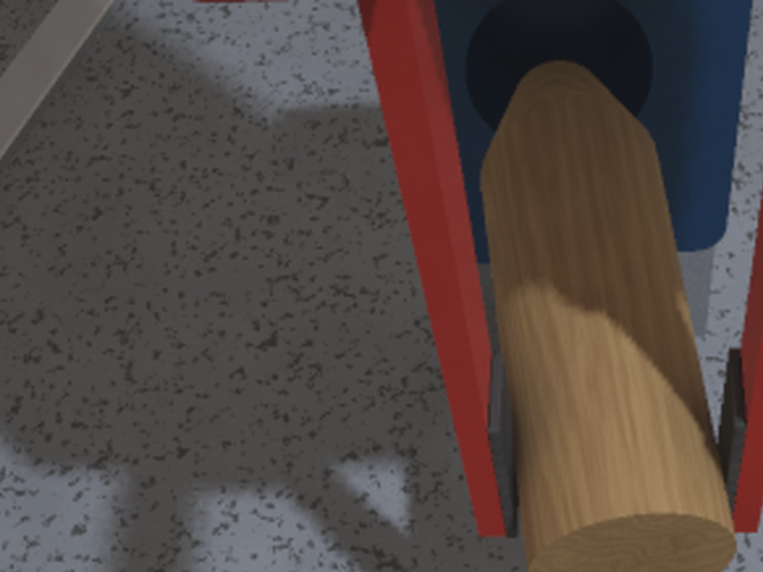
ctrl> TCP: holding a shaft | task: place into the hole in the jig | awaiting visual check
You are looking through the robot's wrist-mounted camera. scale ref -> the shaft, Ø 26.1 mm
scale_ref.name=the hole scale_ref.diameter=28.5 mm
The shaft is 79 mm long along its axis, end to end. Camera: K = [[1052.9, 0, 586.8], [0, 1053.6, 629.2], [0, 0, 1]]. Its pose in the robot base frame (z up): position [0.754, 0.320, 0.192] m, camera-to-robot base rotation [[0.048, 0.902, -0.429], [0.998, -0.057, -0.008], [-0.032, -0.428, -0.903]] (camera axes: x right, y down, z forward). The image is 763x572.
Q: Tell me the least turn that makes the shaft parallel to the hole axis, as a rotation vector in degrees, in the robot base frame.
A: [0, -4, -5]

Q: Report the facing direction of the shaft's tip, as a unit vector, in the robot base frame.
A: [-0.99, -0.08, 0.06]

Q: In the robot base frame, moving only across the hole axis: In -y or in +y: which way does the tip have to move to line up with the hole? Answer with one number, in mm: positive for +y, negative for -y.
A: 0.5

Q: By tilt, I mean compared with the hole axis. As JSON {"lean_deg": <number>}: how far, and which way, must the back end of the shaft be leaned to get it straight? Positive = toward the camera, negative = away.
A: {"lean_deg": 3}

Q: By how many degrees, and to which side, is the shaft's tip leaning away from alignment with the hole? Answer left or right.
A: 5 degrees, left

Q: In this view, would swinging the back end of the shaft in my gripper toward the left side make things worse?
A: No

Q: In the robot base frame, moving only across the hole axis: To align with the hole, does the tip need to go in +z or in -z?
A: +z

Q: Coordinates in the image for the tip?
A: [557, 97]

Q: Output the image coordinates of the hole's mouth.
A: [559, 75]

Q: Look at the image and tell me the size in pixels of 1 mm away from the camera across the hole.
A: 6.0

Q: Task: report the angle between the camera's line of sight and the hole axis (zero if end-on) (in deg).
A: 37 degrees

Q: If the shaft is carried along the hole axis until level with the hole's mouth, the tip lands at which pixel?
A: [556, 84]
